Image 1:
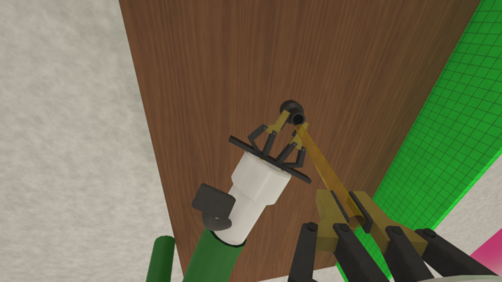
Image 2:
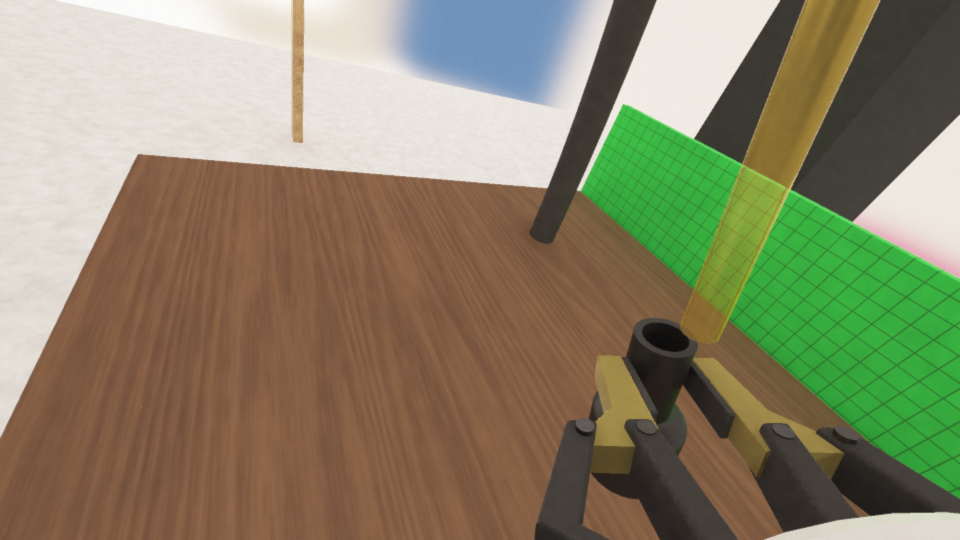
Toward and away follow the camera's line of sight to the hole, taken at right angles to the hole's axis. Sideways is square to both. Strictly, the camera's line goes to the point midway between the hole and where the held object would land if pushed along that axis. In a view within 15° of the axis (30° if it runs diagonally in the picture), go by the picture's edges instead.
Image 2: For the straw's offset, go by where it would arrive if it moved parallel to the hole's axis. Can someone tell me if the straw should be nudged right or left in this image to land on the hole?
It should be nudged left.
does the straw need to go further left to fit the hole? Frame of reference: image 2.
yes
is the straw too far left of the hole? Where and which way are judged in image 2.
no
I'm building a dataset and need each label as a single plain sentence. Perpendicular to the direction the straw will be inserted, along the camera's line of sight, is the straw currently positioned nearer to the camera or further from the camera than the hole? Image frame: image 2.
It is positioned nearer to the camera.
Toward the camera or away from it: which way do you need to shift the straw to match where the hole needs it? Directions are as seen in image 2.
Away
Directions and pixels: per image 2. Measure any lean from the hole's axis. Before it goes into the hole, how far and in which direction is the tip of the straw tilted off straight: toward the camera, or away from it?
2° away from the camera
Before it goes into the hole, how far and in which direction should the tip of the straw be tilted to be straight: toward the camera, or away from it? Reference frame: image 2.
2° toward the camera
